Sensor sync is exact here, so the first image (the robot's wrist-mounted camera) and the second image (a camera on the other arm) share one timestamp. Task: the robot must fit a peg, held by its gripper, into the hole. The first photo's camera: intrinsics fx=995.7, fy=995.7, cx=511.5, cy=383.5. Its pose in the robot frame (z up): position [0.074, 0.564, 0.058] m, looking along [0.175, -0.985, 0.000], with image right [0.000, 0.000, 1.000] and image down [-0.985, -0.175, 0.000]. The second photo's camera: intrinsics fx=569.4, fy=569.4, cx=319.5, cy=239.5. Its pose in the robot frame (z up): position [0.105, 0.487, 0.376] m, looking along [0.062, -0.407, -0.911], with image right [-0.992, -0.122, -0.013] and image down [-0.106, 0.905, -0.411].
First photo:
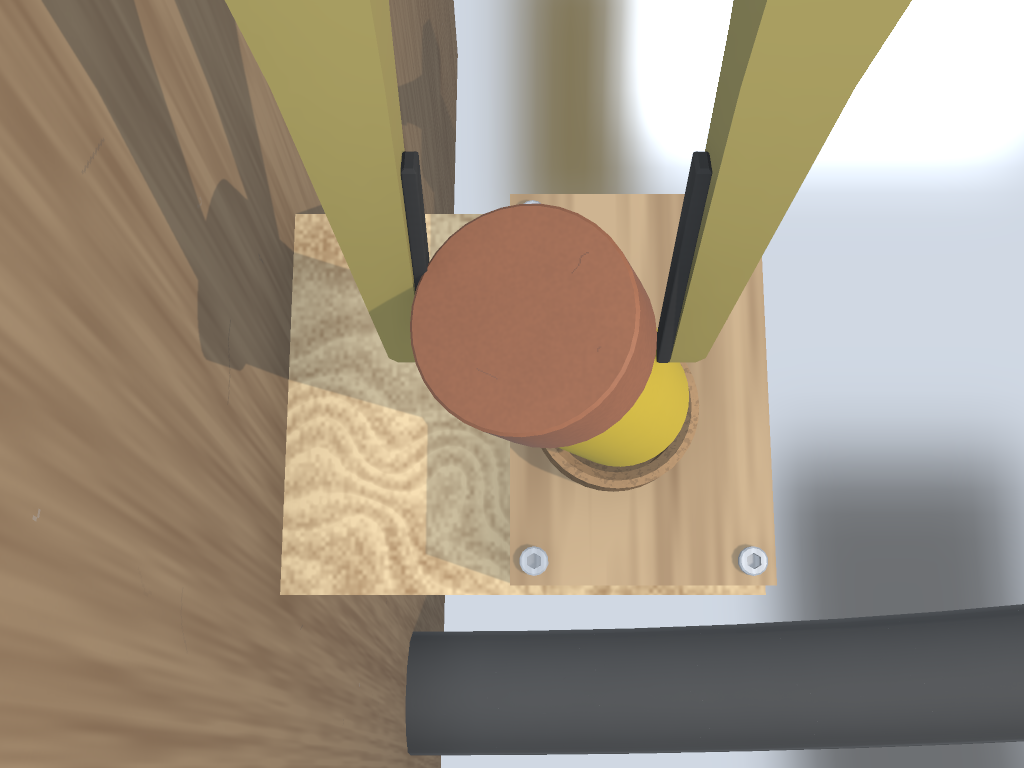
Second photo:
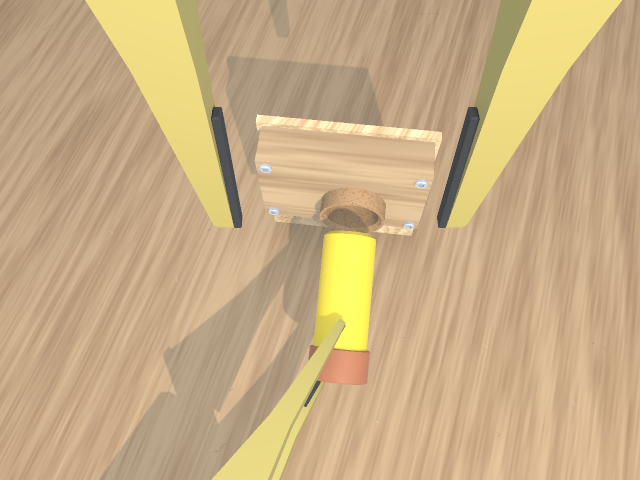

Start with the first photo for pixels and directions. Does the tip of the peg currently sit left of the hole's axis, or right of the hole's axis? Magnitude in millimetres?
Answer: 0 mm
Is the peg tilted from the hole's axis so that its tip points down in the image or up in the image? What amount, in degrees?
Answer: Up, 1°
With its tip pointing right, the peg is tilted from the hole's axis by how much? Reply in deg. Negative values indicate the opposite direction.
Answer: 16
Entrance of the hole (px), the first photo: [616, 405]
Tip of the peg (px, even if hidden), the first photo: [620, 398]
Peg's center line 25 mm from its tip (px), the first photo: [598, 380]
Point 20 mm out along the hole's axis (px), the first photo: [626, 390]
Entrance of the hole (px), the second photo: [351, 219]
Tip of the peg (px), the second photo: [350, 234]
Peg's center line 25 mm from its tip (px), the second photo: [346, 278]
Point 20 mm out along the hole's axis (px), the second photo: [348, 251]
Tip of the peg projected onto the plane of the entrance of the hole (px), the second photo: [352, 219]
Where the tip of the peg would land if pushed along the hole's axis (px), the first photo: [616, 405]
